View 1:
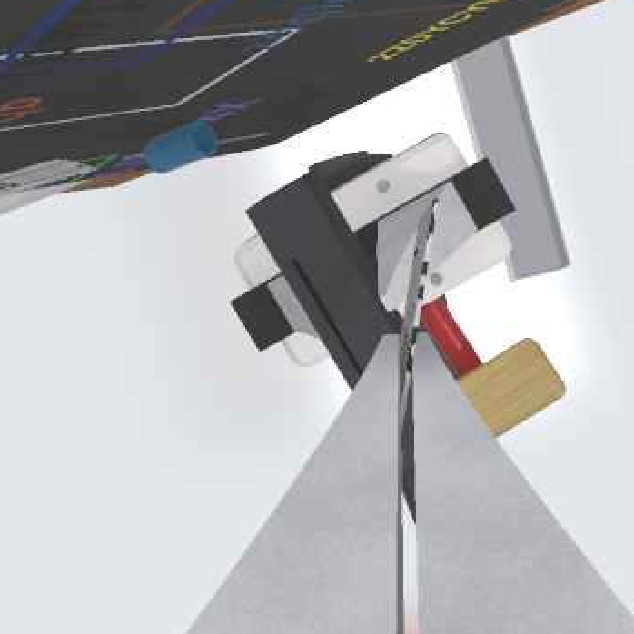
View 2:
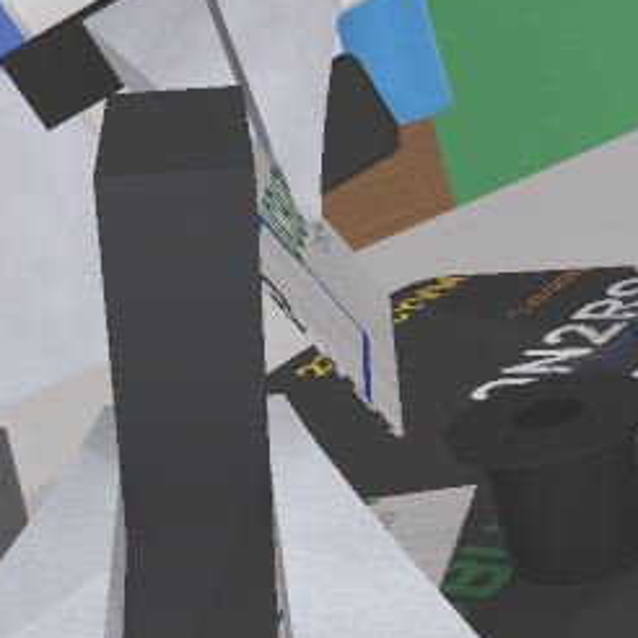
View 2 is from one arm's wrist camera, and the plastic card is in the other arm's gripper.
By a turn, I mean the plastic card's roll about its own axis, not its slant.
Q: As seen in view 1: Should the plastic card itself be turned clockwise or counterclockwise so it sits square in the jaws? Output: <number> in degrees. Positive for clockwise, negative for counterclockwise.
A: -12
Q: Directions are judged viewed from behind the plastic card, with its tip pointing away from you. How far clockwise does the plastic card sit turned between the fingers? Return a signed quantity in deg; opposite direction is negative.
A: 12
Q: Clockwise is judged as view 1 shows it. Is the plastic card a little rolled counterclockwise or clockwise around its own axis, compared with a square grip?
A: Clockwise
